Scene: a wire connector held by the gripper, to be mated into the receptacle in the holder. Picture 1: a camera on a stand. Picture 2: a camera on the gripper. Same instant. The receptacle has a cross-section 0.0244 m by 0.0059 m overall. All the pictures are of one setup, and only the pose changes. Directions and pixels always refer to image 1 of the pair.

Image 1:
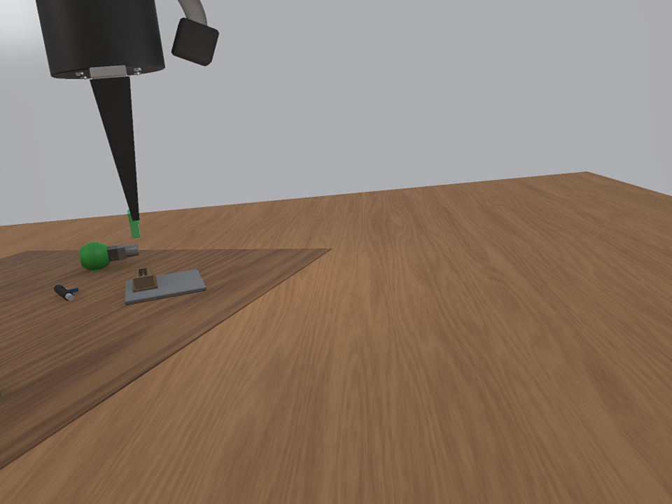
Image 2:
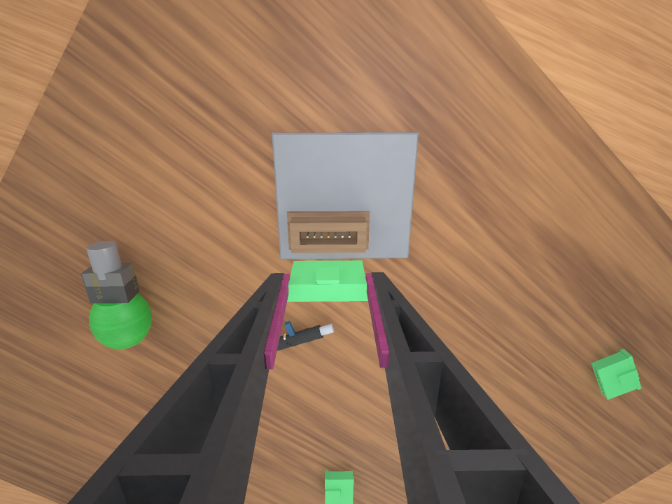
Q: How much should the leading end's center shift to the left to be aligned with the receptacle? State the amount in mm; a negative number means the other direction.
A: 0
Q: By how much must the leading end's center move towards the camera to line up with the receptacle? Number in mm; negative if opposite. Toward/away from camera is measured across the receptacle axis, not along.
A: 0
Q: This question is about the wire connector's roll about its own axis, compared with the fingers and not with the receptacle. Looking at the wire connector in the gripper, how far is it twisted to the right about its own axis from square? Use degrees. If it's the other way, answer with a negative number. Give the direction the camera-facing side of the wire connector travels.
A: 0
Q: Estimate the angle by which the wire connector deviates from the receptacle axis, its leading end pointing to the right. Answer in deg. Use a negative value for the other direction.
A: 0
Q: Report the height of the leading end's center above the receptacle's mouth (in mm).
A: 28 mm

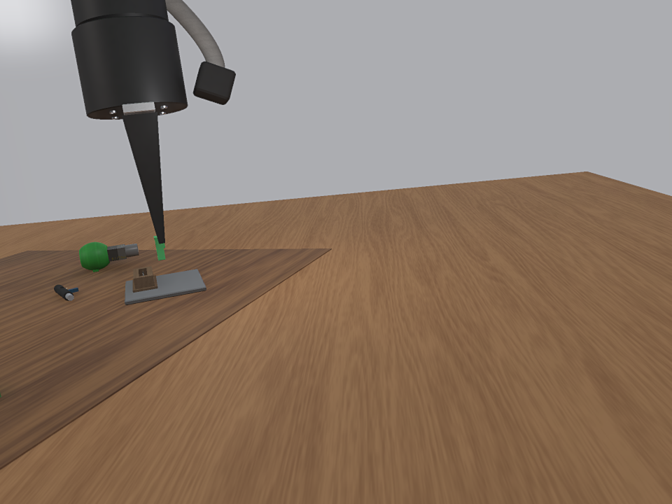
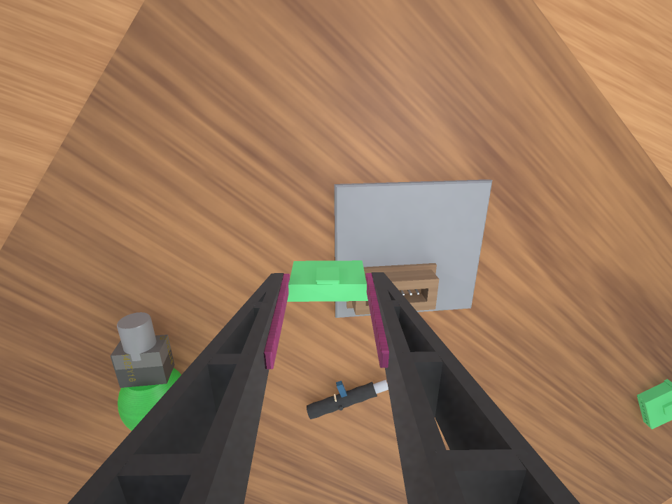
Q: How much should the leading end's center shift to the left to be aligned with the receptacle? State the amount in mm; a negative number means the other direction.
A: 16
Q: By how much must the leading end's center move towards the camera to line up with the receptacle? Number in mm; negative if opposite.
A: 27
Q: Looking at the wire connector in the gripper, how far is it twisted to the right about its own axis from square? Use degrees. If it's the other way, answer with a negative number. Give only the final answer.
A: 0
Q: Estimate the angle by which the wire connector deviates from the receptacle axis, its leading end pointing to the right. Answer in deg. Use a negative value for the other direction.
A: 0
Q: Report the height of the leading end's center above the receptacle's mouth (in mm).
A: 2 mm
